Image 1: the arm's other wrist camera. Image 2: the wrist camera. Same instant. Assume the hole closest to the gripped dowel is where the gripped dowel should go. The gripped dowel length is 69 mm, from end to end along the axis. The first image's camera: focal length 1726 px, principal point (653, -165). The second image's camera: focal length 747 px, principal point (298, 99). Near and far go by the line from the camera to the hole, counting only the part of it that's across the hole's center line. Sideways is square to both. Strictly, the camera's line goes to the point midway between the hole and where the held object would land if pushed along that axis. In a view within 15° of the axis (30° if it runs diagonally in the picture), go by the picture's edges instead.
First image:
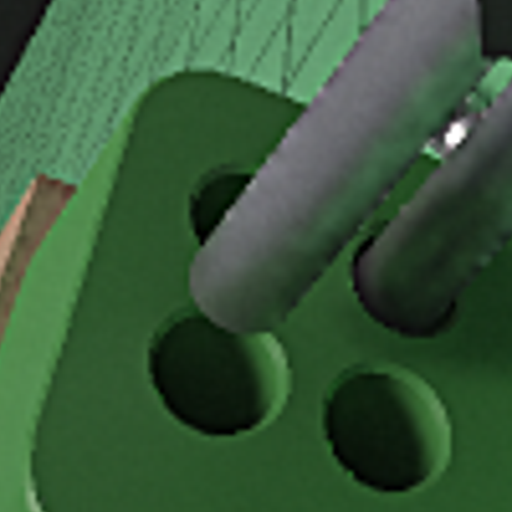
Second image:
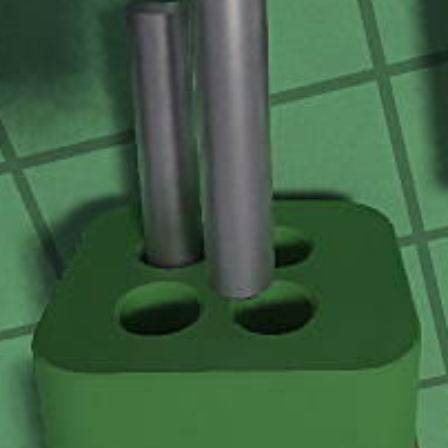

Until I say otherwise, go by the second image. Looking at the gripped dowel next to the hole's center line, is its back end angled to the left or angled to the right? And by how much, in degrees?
1° left
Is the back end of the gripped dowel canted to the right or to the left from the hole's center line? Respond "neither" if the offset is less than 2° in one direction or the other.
neither
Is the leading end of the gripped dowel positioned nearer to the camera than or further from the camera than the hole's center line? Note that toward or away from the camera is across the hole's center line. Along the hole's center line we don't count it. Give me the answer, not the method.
Nearer
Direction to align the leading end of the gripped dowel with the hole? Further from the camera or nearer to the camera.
Further
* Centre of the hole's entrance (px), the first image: (220, 368)
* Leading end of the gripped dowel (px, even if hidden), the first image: (235, 293)
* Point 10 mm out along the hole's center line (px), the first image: (268, 309)
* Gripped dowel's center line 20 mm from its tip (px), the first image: (337, 164)
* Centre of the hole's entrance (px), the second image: (273, 306)
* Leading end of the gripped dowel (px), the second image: (241, 285)
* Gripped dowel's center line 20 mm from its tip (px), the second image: (235, 156)
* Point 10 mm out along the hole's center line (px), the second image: (272, 246)
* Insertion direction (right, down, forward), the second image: [0.00, 0.94, 0.35]
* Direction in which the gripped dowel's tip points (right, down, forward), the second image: [0.01, 0.94, 0.34]
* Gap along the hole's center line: 5 mm
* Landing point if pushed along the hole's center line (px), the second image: (242, 312)
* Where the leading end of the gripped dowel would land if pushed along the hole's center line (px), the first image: (214, 320)
